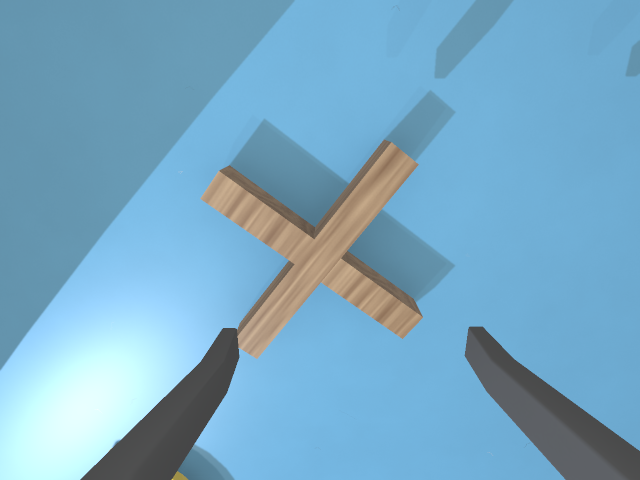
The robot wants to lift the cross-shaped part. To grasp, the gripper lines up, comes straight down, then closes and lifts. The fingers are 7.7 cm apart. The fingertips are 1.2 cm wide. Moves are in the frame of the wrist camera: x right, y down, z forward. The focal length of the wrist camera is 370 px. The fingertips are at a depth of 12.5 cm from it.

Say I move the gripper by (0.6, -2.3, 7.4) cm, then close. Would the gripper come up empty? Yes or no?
No

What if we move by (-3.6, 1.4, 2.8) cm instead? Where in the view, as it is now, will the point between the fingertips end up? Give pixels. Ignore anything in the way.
(258, 358)

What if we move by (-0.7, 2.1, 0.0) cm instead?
(330, 405)
